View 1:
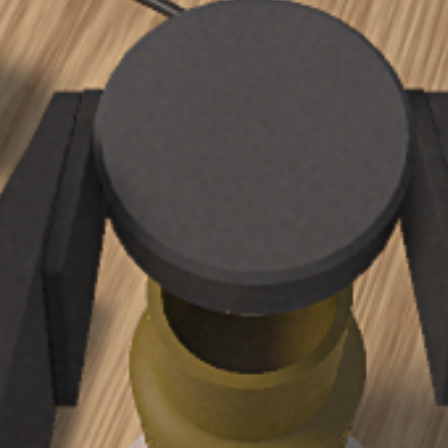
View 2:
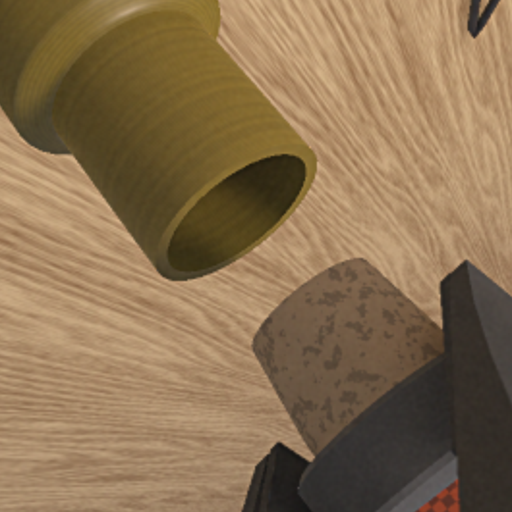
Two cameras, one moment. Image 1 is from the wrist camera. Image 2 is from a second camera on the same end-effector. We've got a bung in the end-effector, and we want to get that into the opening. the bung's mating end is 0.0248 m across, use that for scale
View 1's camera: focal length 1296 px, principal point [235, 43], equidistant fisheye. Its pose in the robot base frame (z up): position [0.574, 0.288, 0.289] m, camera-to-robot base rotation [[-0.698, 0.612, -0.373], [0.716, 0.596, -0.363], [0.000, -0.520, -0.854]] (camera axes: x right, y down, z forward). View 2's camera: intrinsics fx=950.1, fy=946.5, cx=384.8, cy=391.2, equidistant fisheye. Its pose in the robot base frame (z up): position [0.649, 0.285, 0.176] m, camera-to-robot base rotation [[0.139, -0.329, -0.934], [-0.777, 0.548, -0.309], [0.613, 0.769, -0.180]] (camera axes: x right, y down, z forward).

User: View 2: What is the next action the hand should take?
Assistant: It's lined up and straight, so push it straight in.
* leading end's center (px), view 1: [251, 239]
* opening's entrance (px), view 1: [250, 289]
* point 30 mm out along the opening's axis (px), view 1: [252, 201]
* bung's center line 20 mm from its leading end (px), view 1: [253, 172]
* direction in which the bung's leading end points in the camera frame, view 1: [0.00, 0.52, 0.86]
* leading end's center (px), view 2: [311, 307]
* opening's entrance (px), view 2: [238, 214]
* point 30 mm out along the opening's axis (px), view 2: [361, 369]
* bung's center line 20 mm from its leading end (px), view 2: [398, 416]
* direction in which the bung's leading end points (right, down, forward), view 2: [-0.61, -0.77, 0.18]
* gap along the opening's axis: 18.4 mm
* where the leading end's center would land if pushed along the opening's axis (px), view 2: [237, 215]
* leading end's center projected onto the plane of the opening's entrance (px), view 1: [250, 289]
